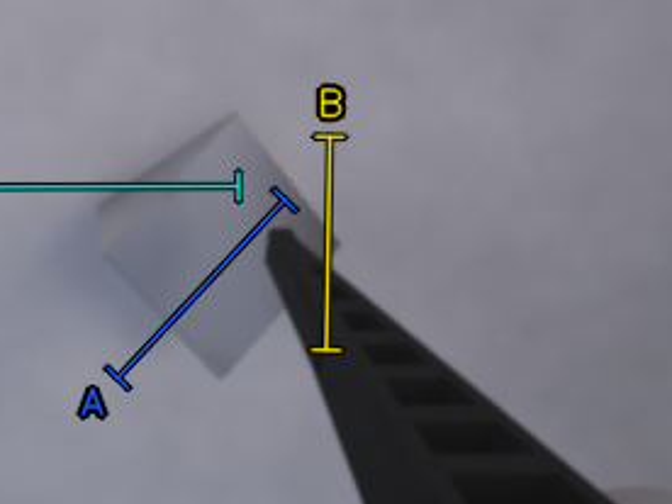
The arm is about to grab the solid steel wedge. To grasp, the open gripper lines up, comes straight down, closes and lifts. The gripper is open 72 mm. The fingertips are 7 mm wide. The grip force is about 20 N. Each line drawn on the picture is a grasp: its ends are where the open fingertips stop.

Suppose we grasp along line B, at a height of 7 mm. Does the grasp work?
No
